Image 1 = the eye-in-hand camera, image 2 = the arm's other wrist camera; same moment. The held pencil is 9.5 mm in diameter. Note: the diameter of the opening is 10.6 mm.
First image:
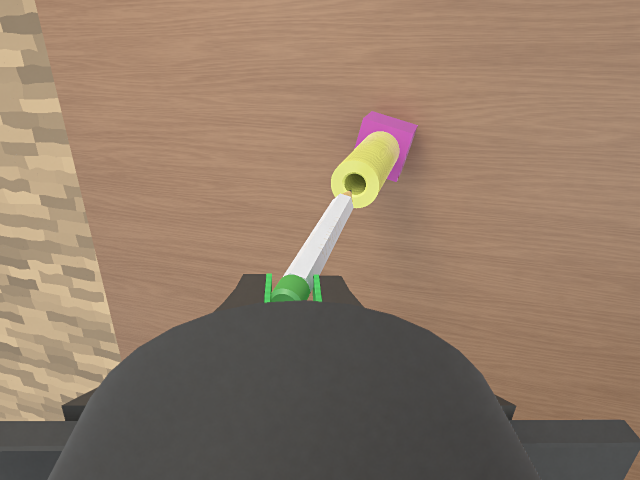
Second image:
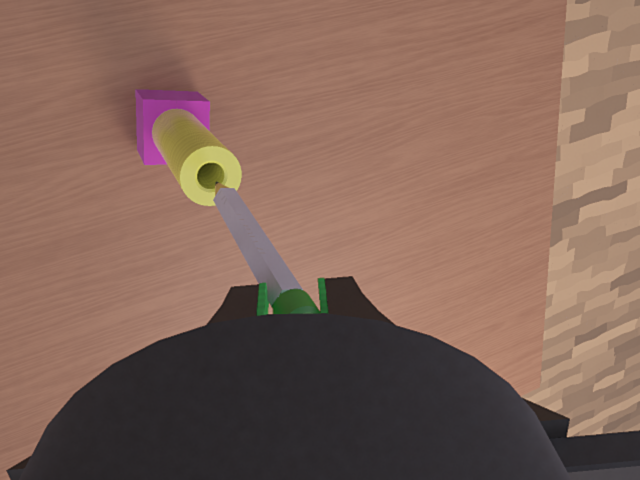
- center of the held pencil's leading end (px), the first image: (350, 190)
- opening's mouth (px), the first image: (354, 184)
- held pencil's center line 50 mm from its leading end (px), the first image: (325, 233)
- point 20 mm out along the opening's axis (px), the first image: (344, 198)
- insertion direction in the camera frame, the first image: [0.30, -0.40, 0.86]
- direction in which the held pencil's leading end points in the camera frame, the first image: [0.25, -0.41, 0.88]
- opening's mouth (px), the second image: (211, 176)
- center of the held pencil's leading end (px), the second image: (216, 182)
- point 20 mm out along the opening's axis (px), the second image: (224, 193)
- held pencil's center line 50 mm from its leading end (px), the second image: (250, 237)
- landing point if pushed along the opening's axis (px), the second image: (211, 176)
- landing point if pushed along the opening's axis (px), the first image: (354, 185)

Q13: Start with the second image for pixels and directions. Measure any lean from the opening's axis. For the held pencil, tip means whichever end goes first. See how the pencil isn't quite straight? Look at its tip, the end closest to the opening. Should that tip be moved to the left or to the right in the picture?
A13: Left

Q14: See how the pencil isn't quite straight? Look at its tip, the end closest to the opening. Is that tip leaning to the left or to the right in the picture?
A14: Right
